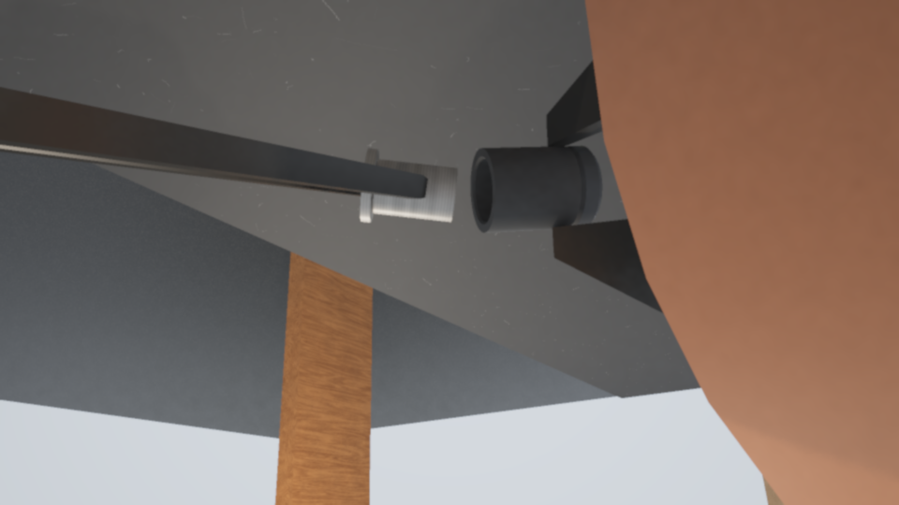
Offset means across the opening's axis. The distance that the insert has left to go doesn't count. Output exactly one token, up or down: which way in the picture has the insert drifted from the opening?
down
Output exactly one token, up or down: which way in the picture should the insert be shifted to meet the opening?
up
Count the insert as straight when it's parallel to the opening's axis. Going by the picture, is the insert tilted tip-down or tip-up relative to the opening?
tip-down
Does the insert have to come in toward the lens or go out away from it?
out
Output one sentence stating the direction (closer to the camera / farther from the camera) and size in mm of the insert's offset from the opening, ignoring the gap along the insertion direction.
The insert is 2 mm closer to the camera.
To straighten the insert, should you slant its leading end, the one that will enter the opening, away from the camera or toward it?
away
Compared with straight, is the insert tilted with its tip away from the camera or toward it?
It's tilted with its tip toward the camera.
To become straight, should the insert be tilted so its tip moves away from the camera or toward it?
It should be tilted so its tip moves away from the camera.
